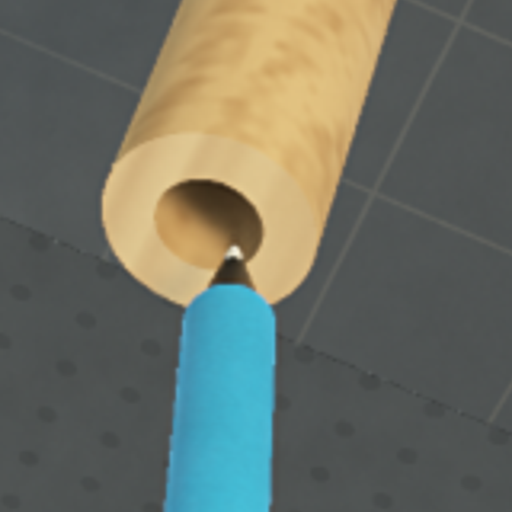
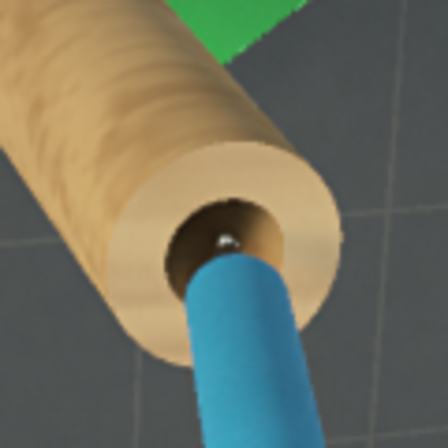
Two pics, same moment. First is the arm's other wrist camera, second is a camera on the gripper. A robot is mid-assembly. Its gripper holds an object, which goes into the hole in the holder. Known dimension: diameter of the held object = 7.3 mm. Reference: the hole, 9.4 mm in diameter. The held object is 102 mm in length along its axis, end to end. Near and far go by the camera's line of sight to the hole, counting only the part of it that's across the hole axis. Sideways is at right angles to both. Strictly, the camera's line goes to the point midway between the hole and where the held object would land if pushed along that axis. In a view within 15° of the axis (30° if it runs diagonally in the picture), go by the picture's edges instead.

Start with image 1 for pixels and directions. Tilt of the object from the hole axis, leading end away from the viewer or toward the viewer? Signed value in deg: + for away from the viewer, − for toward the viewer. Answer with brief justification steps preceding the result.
Leading end at [234, 249]
30 mm back along its center line: [222, 428]
If it were straight, that would be at [149, 491]
The difference has a component of 73.4 px toward the viewer
At about 9.75 px/mm, that's 73.4 / 9.75 = 7.5 mm
Its tail end leans asin(7.5 / 30) = 14° that way, so its leading end points away from the viewer
So: +14

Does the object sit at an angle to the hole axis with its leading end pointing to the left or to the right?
left

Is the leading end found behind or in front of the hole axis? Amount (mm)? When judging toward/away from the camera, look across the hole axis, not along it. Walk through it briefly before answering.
Image 1: leading end at [234, 249], hole at [208, 225]
Image 2: leading end at [225, 241], hole at [224, 256]
Let g be the gap along the axis, d the offset away from image 1's camera, and s the offset to the right in image 1
s ≈ 2.7 mm
In image 1 it looks 1.1 mm out along the axis: 0.63 g + 0.78 d - 0.01 s = 1.1
In image 2 it looks 0.7 mm across the axis (right is positive): 0.84 d + 0.54 s = 0.7
Solving: g = 2.9 mm, d = -0.9 mm
So: in front, 0.9 mm
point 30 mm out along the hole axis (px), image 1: [122, 462]
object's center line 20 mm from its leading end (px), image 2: [243, 336]
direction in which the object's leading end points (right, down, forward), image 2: [-0.13, -0.40, 0.91]
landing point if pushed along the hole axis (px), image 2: [213, 225]
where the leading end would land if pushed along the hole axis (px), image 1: [241, 229]
